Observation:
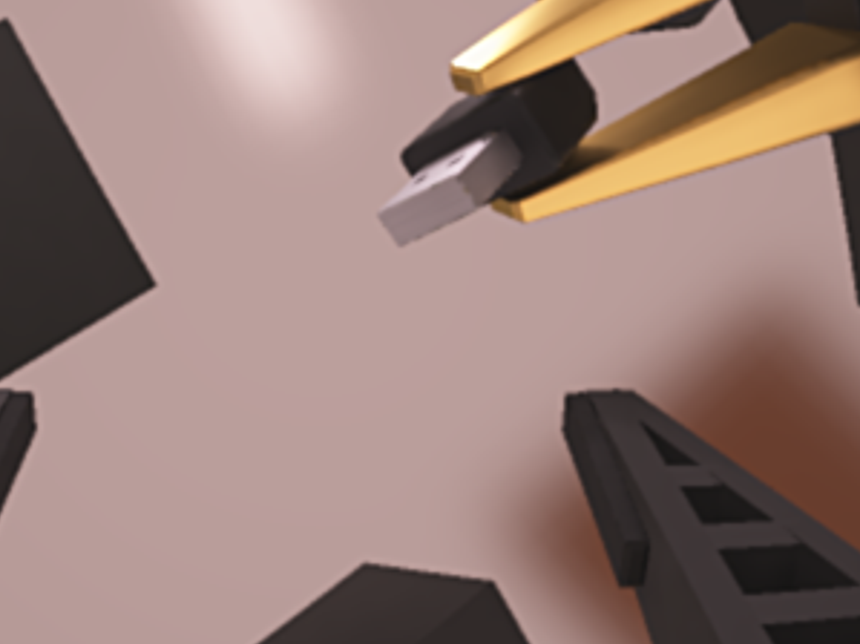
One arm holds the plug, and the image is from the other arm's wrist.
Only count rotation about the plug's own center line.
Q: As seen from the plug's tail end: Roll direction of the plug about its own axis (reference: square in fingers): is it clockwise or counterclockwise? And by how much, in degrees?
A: 20° clockwise
